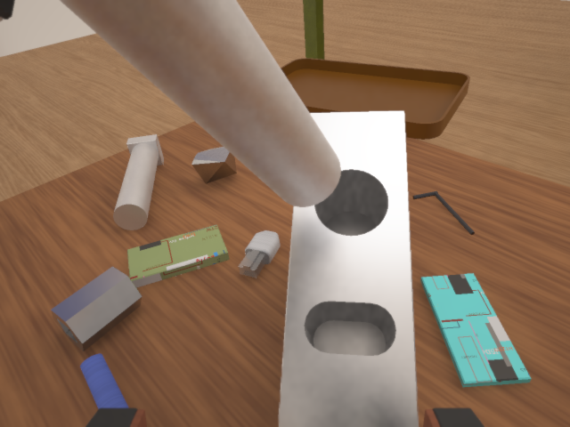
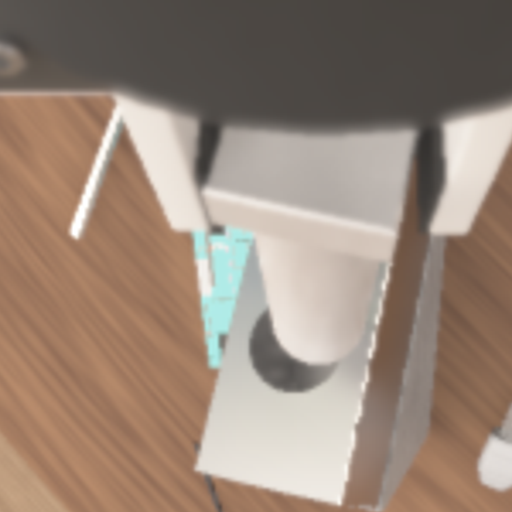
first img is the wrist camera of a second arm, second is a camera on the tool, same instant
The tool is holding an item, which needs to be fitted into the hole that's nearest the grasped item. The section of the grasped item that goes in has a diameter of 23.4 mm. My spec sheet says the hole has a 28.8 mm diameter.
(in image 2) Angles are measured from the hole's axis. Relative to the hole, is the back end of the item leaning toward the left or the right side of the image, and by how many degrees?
Toward the right side, 16 degrees
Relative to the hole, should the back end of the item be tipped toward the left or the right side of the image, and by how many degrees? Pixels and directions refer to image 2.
Toward the left side, 16 degrees
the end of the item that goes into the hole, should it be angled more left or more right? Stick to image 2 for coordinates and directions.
right
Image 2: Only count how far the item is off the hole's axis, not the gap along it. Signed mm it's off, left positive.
-15.0 mm
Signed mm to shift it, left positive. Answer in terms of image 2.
15.0 mm
